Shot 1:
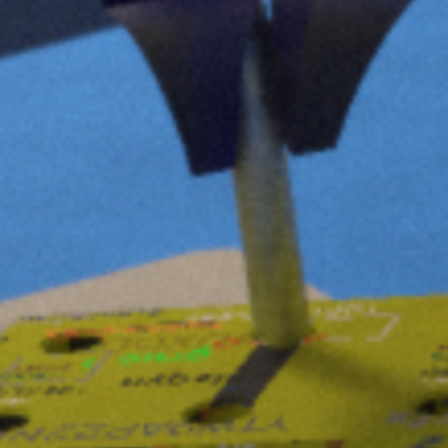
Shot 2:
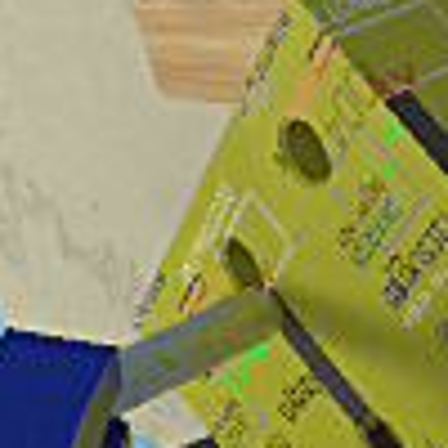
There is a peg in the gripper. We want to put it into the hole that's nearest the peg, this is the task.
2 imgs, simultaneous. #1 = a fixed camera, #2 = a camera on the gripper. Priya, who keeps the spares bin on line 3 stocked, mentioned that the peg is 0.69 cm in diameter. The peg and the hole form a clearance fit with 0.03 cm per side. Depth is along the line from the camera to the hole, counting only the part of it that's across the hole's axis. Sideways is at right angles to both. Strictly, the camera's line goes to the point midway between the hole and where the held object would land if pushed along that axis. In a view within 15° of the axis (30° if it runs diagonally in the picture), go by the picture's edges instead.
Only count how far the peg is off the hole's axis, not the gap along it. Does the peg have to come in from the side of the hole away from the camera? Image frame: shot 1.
No
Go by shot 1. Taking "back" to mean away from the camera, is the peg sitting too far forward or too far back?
too far forward
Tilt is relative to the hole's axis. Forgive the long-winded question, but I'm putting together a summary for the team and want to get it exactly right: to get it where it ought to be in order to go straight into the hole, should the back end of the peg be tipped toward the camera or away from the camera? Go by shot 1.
Away
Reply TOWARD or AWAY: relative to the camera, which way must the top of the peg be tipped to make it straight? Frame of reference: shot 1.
AWAY
